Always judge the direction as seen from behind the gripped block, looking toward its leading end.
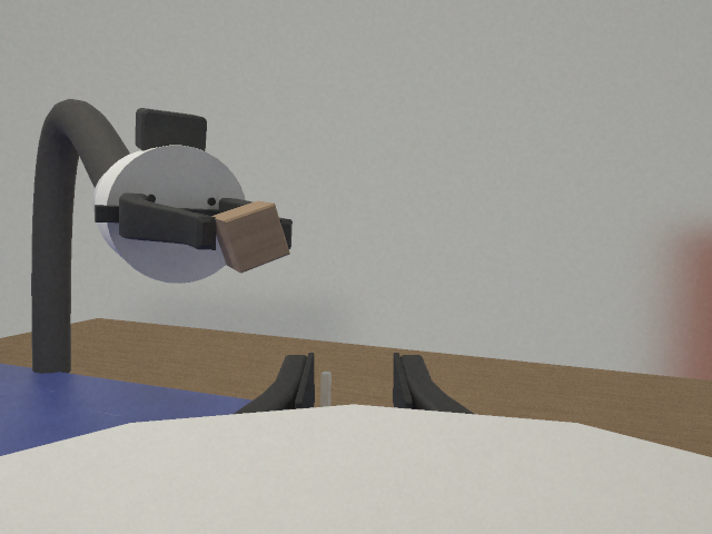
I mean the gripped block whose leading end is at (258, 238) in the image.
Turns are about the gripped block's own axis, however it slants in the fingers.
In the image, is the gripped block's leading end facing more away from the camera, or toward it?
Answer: Toward
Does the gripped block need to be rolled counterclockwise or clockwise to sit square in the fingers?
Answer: Counterclockwise
